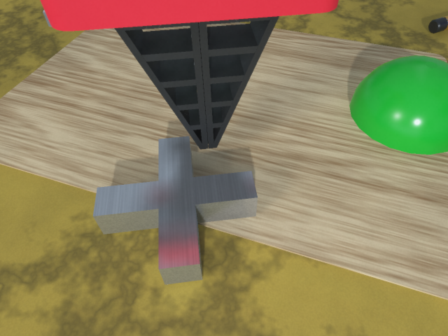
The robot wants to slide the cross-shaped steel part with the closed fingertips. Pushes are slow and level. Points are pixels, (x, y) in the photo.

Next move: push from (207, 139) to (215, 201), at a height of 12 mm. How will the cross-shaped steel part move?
It slides, and turns clockwise by about 25° (seen from above).
